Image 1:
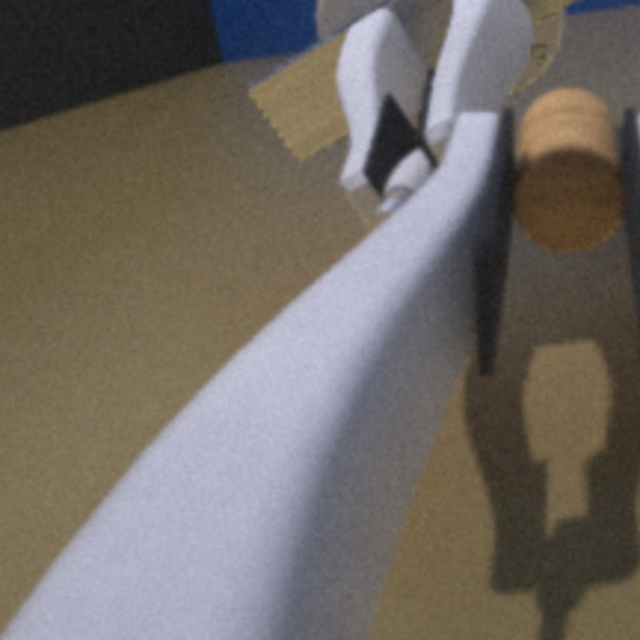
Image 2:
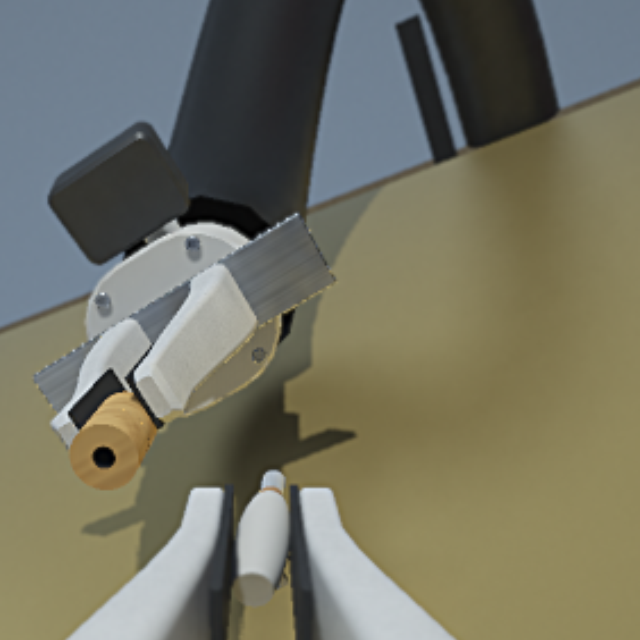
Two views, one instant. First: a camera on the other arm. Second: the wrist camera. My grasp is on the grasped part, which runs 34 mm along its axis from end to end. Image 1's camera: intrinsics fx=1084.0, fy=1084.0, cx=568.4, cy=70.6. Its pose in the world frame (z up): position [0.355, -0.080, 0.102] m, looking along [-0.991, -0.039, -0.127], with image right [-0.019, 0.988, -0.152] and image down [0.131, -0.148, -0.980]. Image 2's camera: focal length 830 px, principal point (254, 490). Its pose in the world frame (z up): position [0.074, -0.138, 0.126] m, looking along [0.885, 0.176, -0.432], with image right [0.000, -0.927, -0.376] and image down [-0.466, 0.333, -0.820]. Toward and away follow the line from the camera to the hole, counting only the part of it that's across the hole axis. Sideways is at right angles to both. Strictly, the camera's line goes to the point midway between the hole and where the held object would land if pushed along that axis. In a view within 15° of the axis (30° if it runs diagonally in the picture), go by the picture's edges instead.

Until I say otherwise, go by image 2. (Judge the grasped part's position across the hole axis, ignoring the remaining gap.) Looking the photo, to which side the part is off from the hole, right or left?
Right

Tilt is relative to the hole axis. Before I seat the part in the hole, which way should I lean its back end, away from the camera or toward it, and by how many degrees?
Toward the camera, by 6.9 degrees.

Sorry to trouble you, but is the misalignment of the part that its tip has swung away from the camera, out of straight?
No
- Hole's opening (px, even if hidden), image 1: (568, 134)
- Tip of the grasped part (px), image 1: (384, 222)
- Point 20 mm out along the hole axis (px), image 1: (568, 93)
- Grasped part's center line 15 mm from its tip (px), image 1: (410, 191)
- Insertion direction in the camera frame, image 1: [0.00, 0.25, -0.97]
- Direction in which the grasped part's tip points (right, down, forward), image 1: [-0.11, 0.19, -0.98]
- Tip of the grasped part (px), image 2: (274, 480)
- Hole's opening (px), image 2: (103, 457)
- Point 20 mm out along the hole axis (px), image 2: (77, 497)
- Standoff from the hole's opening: 9.4 mm
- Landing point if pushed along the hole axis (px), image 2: (275, 462)
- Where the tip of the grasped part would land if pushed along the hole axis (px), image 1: (373, 248)
